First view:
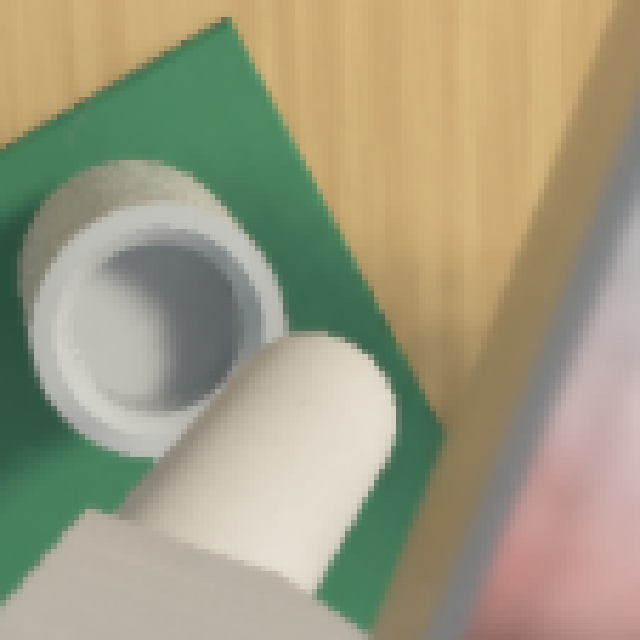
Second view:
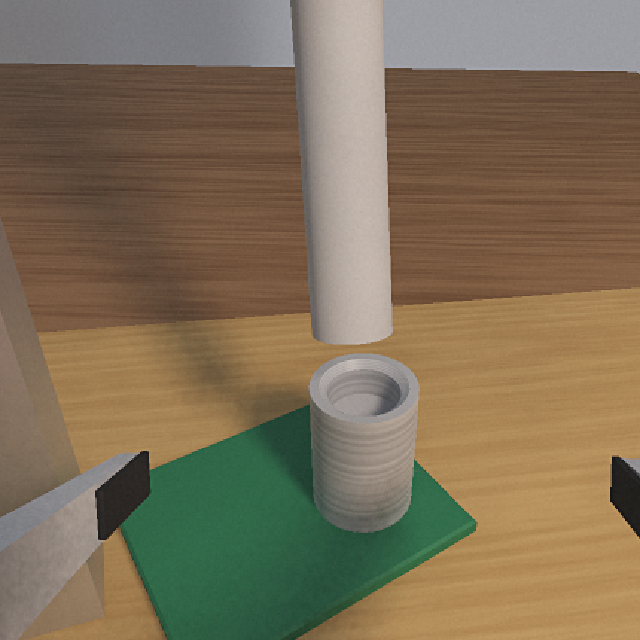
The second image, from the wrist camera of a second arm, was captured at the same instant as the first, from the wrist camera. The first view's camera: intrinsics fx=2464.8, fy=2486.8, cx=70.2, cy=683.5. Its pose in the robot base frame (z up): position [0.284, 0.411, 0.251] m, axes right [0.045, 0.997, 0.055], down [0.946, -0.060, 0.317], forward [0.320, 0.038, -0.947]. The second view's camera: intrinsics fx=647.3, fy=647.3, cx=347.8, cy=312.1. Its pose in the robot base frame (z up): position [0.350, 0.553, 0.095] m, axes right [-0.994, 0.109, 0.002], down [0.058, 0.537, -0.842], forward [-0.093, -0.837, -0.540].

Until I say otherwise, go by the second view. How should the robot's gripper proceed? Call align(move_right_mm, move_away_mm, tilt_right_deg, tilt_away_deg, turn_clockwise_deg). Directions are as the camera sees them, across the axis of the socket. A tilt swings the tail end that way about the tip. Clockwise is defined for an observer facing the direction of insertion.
align(2.8, 12.8, 3, -18, 0)
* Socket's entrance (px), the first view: [158, 333]
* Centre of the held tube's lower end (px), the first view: [310, 419]
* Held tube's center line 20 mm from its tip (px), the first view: [272, 473]
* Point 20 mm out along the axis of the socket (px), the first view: [177, 371]
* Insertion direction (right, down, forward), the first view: [-0.05, -0.32, 0.95]
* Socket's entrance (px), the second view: [364, 385]
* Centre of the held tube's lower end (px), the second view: [352, 332]
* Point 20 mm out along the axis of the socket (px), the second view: [365, 316]
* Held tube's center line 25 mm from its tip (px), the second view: [346, 210]
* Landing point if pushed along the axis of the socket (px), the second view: [351, 421]
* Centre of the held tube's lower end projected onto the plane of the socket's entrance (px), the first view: [276, 368]
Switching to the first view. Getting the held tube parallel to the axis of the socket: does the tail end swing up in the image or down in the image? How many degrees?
2 degrees up
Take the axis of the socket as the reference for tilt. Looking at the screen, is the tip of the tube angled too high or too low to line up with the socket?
Too high
